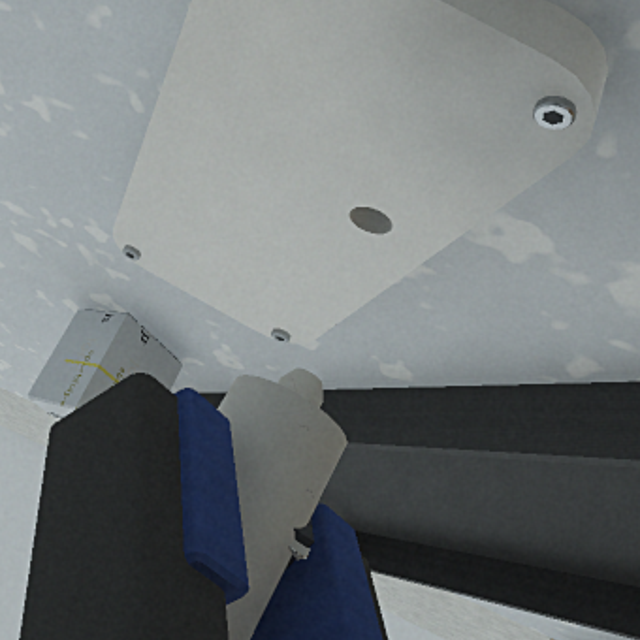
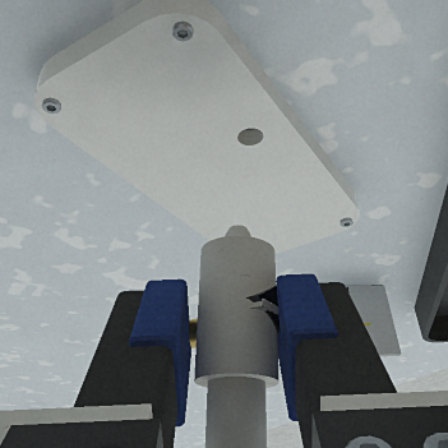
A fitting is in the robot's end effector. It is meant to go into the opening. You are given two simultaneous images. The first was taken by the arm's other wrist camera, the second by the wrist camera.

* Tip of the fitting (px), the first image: (308, 377)
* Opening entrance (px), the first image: (370, 220)
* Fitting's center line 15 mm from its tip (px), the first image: (248, 487)
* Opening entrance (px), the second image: (250, 137)
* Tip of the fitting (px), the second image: (238, 229)
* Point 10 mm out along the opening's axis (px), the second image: (253, 169)
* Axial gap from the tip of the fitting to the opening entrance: 29 mm
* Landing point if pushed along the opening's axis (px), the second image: (230, 123)
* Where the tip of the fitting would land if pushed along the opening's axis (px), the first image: (382, 194)
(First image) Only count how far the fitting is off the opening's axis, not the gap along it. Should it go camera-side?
No.
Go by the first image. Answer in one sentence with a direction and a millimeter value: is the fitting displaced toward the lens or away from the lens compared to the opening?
It is displaced 7 mm toward the lens.
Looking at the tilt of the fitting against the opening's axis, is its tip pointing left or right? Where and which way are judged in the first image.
Right
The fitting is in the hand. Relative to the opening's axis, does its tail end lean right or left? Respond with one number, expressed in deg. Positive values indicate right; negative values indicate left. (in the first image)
-6
